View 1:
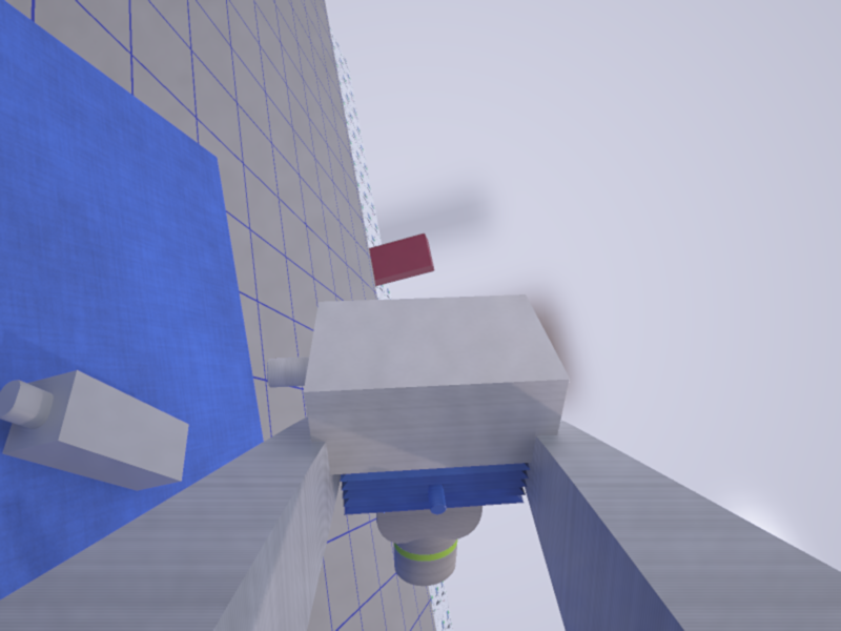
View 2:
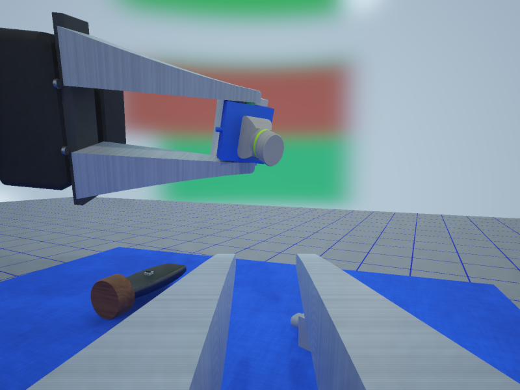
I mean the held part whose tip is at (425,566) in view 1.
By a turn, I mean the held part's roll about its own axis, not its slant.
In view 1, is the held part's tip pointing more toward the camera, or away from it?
away

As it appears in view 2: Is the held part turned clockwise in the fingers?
yes

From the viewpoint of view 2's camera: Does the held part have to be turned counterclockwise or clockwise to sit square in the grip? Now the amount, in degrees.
counterclockwise, 4.9°

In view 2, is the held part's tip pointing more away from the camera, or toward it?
toward
